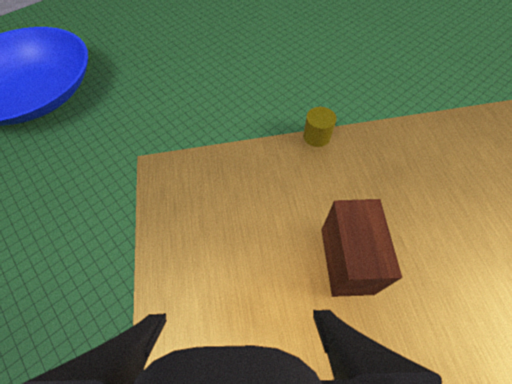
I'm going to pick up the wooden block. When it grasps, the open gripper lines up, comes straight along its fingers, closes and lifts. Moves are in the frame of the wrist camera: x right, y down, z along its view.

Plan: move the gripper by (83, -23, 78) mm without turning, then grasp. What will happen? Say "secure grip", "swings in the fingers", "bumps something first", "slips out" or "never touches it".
secure grip

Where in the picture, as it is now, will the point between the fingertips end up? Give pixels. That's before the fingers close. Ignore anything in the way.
(358, 239)

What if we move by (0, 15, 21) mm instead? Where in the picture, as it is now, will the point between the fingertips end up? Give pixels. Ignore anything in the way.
(241, 326)

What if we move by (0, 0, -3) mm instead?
(239, 317)
